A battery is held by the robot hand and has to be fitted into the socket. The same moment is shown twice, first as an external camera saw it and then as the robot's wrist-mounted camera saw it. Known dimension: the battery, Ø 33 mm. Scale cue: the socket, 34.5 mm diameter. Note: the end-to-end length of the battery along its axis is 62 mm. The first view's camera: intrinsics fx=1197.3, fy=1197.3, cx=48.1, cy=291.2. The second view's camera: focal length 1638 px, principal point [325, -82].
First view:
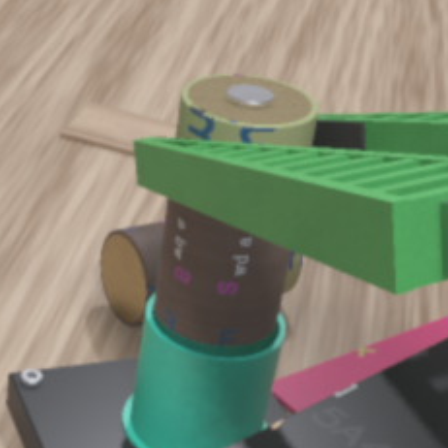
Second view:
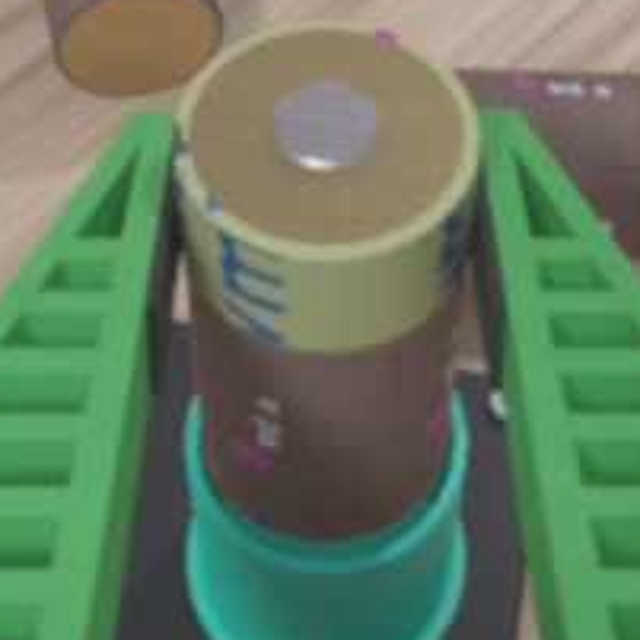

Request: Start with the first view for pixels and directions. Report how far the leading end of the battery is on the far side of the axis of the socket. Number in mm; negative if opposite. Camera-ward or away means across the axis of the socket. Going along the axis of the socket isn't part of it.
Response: 0
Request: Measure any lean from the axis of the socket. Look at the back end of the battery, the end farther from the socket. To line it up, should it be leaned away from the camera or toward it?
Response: Toward it
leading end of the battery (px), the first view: [215, 312]
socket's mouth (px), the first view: [215, 318]
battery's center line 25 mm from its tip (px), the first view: [228, 230]
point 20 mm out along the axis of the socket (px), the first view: [227, 255]
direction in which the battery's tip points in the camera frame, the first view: [-0.06, 0.85, 0.52]
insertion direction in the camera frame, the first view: [-0.08, 0.83, 0.56]
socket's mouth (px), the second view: [326, 434]
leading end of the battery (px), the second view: [324, 425]
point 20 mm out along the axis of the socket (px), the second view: [326, 357]
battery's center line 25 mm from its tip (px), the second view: [325, 318]
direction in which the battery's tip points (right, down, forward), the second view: [0.00, 0.73, 0.68]
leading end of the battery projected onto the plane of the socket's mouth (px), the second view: [324, 431]
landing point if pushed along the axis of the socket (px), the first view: [214, 317]
